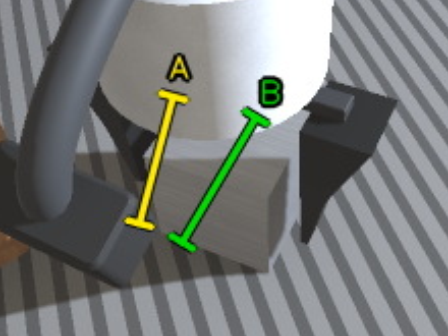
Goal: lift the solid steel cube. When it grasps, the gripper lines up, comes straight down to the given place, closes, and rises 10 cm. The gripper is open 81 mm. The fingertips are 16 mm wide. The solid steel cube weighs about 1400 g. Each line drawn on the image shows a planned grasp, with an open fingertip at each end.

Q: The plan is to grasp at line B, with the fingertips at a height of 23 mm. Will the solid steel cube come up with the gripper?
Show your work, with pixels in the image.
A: Open fingertips: (182, 242) and (256, 117)
Way in: clear.
The fingers overlap it by 33 mm from their tips.
Width at the pads: 56 mm
Once gripped, the pads press on it head-on.
Weight: about 1400 g
Center of mass: (236, 171), 7 mm horizontally from the middle of where it's gripped
The pads can hold that.
Answer: Yes
